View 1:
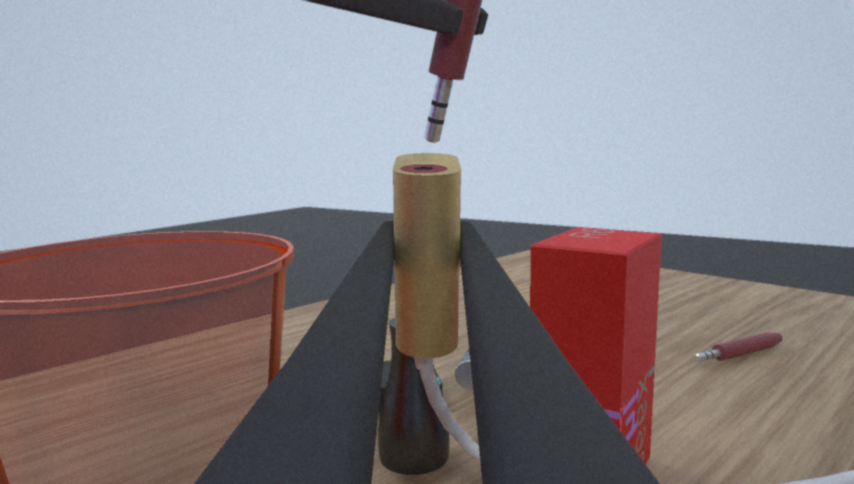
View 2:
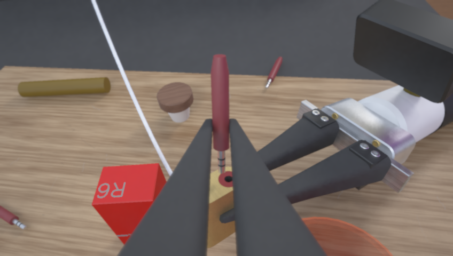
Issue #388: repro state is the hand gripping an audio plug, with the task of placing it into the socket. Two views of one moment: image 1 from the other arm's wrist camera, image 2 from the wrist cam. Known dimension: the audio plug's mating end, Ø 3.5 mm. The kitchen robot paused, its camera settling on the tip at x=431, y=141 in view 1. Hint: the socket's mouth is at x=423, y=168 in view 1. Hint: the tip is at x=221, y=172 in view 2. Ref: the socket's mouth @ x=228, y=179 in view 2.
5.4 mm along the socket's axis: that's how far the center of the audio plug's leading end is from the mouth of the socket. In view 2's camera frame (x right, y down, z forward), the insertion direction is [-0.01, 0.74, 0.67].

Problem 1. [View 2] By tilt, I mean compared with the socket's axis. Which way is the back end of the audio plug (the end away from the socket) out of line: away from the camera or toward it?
Away from the camera
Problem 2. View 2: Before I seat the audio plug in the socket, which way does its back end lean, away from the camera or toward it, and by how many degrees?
Away from the camera, by 14 degrees.
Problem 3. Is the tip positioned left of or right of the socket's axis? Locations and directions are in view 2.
Left
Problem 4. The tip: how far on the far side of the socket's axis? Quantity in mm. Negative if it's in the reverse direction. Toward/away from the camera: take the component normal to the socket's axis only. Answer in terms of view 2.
0
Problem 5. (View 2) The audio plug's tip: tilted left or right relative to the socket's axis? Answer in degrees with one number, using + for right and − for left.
1
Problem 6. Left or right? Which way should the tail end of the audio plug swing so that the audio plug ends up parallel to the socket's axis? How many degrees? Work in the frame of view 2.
Right, 1°
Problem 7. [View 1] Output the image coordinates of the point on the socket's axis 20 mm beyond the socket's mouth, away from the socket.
x=423, y=69
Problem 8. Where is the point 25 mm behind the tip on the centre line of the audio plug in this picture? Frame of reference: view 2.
x=220, y=125
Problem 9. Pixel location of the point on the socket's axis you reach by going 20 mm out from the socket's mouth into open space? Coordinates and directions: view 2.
x=229, y=150
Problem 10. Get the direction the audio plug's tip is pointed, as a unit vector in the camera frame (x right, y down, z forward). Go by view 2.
[0.01, 0.88, 0.47]
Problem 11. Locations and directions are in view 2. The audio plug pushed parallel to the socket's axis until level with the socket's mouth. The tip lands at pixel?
x=221, y=179
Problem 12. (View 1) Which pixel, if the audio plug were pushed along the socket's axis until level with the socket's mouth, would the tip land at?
x=431, y=166
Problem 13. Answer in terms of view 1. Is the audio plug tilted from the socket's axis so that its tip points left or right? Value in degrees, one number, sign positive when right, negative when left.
-12
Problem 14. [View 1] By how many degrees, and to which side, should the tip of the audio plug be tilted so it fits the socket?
12° to the right
